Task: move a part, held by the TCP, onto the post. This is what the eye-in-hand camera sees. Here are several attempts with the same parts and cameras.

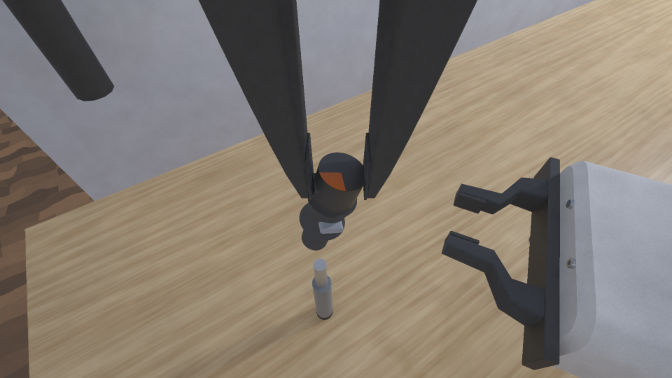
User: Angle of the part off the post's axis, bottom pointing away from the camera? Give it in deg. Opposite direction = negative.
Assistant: 2.4
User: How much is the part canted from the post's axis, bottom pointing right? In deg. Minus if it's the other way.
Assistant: -14.6
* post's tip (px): (319, 264)
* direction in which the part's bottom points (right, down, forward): [-0.26, 0.61, 0.75]

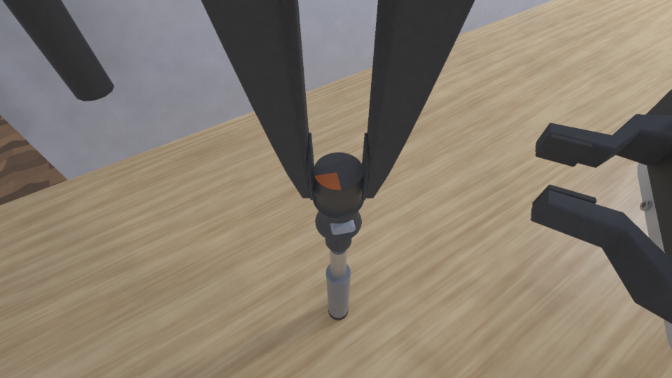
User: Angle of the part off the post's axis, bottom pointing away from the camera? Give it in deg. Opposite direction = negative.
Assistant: 0.0
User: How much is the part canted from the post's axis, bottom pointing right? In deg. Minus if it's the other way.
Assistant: 0.0
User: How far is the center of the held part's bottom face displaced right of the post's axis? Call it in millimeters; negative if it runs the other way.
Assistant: 0.0
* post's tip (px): (338, 246)
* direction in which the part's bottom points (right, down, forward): [0.00, 0.63, 0.78]

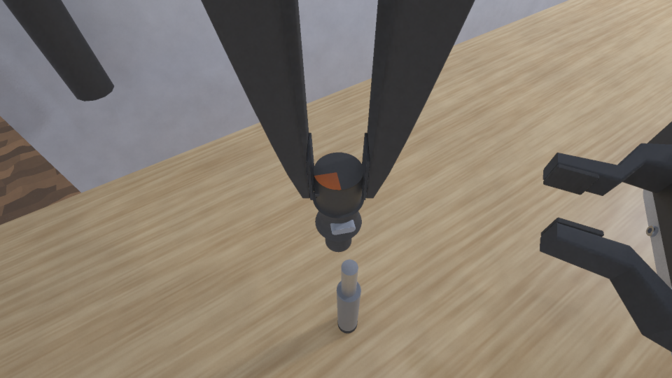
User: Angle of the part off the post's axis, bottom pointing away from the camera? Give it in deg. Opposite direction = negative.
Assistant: 0.0
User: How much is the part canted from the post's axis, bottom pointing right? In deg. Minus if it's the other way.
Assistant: -0.7
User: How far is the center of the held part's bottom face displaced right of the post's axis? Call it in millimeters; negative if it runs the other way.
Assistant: -6.2
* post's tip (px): (349, 267)
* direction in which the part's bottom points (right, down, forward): [0.00, 0.63, 0.78]

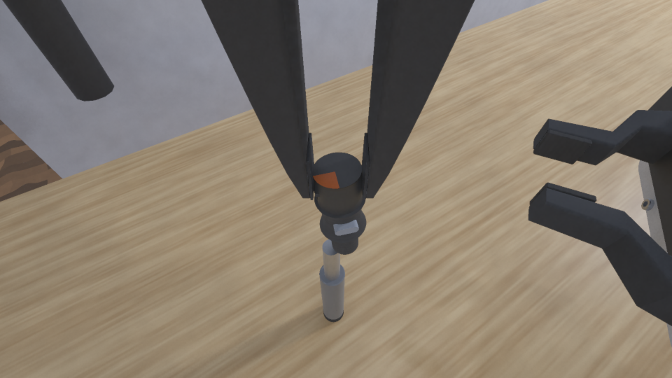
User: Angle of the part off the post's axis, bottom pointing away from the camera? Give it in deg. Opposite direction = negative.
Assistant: -2.0
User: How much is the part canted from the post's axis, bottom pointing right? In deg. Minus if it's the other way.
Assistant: 4.3
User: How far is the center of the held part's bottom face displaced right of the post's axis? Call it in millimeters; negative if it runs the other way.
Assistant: 7.3
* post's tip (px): (331, 247)
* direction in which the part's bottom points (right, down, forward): [0.08, 0.66, 0.75]

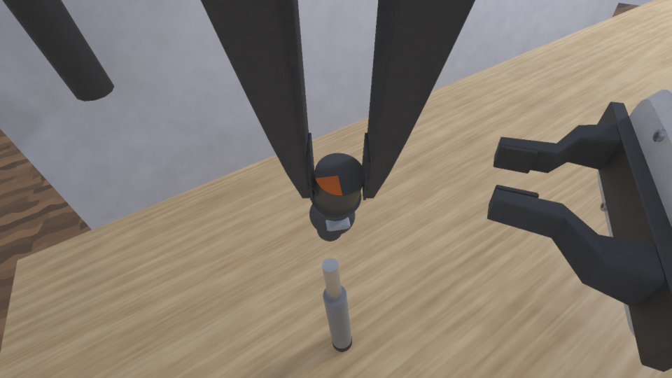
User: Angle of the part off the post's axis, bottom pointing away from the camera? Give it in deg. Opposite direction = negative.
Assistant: 18.8
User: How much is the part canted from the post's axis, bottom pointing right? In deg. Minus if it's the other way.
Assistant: -6.9
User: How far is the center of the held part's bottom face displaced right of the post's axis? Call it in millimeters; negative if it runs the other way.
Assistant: 2.7
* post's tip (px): (330, 264)
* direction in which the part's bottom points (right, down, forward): [-0.09, 0.51, 0.85]

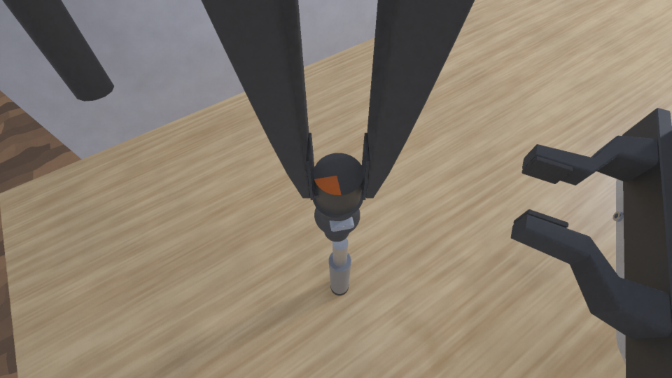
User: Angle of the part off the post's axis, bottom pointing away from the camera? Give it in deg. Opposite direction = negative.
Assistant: 0.1
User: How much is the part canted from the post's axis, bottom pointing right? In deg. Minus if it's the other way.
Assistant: -0.9
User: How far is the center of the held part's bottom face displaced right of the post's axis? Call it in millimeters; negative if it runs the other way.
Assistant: -2.0
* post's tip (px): (340, 242)
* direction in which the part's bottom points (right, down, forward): [-0.02, 0.52, 0.85]

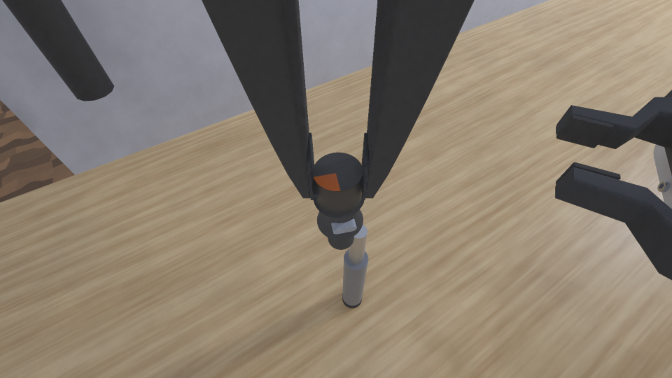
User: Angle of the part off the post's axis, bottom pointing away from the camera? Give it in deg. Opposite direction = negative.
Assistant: 1.9
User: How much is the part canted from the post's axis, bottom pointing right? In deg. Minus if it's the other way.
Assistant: 1.6
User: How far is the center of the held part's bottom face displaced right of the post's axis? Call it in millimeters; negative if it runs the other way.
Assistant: -9.3
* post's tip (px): (358, 230)
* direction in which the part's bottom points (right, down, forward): [0.03, 0.61, 0.79]

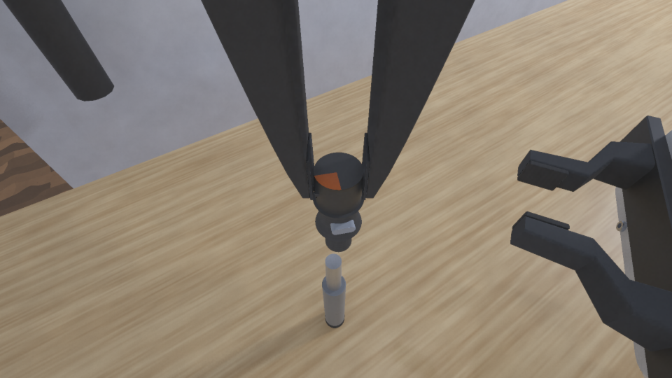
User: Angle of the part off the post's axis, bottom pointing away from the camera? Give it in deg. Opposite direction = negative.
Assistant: 0.0
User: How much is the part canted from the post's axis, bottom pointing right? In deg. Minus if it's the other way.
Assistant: 0.0
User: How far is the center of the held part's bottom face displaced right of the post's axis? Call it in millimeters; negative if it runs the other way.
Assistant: 2.9
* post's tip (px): (333, 261)
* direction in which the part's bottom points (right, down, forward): [0.00, 0.63, 0.78]
